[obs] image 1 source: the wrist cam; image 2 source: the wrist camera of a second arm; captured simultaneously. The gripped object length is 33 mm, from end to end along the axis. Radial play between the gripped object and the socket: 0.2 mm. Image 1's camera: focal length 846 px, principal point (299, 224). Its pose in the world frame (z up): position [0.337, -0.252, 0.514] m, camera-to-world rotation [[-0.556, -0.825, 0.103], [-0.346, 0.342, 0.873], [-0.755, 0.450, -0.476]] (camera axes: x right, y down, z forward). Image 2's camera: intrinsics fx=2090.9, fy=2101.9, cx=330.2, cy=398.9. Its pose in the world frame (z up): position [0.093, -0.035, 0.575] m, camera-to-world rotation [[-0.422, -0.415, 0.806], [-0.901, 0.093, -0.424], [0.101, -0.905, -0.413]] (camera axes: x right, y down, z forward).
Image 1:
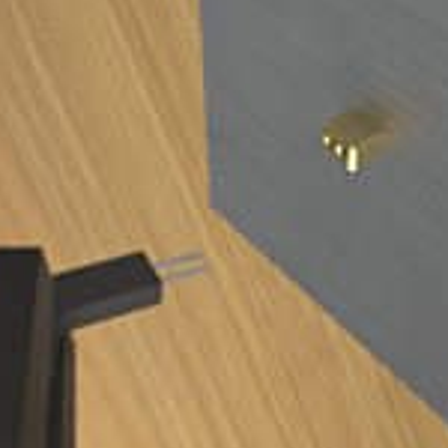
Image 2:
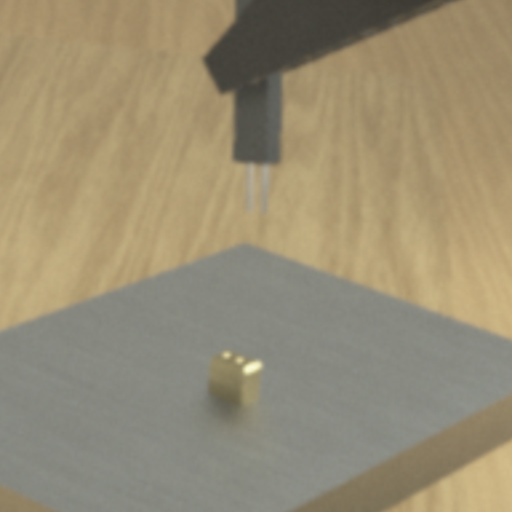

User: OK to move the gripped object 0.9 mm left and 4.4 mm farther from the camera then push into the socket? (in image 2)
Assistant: No. Swing the gripped object's back end 4.2 deg right and 12.6 deg closer to the camera, pivoting on its leading end. Then make that move, and slide it straight in.
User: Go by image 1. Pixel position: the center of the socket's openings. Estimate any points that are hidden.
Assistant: (335, 147)
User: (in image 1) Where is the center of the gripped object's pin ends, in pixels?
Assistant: (205, 261)
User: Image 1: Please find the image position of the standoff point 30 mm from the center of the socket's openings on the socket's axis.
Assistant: (154, 247)
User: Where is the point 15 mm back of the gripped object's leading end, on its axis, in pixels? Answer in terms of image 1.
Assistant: (88, 294)
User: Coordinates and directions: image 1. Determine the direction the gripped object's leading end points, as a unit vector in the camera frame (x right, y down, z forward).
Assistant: [0.85, -0.24, 0.46]
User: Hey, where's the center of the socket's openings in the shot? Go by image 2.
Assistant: (236, 359)
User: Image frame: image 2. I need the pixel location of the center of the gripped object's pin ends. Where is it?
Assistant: (256, 211)
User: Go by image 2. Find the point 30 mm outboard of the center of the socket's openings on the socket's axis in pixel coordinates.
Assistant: (253, 168)
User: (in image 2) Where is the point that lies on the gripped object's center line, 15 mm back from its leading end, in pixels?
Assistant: (257, 105)
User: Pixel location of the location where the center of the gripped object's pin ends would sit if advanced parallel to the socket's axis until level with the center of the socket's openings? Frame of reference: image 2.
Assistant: (241, 371)
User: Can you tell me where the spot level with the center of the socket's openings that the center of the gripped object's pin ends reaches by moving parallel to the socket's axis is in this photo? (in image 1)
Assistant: (350, 176)
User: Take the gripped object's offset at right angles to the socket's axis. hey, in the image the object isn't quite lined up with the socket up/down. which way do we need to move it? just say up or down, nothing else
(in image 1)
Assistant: up
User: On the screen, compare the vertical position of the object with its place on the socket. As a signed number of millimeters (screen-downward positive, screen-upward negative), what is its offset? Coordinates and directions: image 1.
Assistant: +4.5 mm
